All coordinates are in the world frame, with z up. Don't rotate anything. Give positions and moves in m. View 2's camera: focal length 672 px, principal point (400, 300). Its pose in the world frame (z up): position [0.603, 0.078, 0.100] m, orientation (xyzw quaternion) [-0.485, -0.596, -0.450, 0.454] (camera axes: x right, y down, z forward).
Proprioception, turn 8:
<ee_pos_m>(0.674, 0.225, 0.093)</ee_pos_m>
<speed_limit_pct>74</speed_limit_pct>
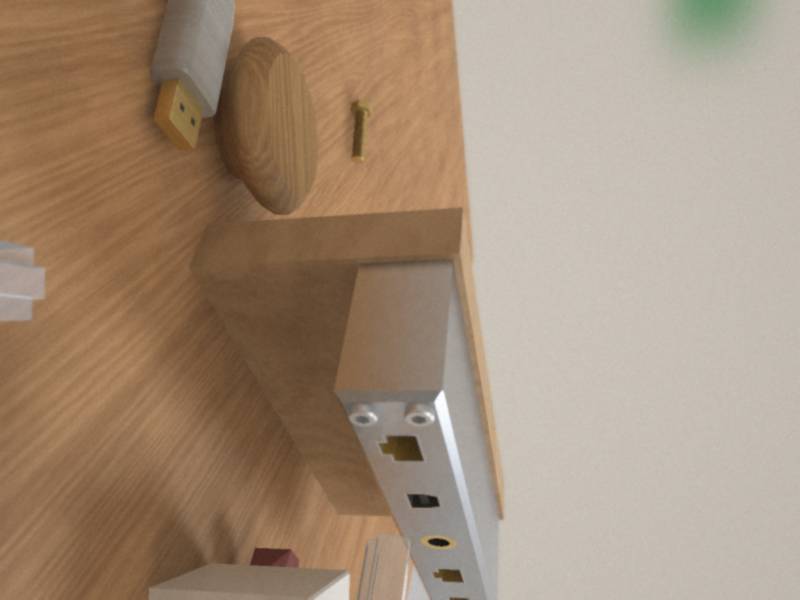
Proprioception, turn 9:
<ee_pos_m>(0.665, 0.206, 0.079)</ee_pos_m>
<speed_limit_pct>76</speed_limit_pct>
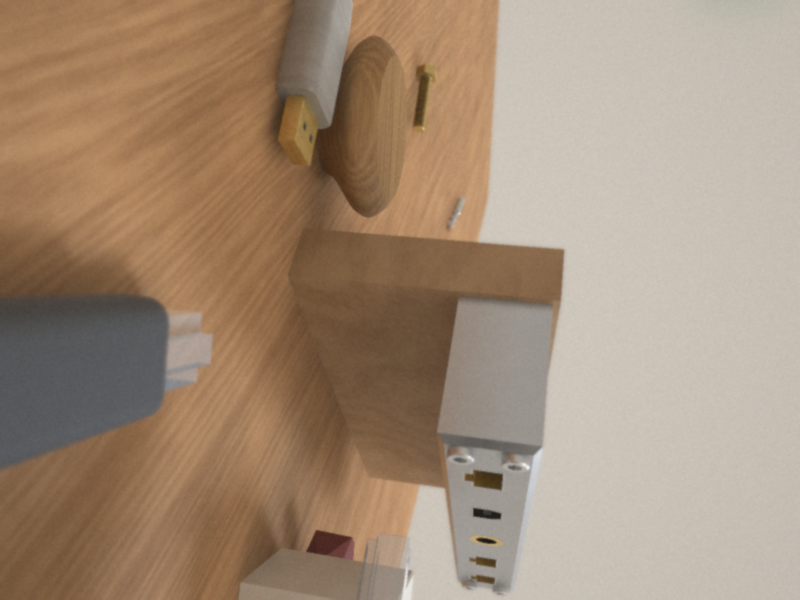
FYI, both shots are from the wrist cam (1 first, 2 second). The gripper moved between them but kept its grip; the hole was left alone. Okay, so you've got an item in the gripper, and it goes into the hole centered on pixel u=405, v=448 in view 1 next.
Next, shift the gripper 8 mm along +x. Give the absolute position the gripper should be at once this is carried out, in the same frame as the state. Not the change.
(0.673, 0.206, 0.079)

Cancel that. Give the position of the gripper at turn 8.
(0.674, 0.225, 0.093)
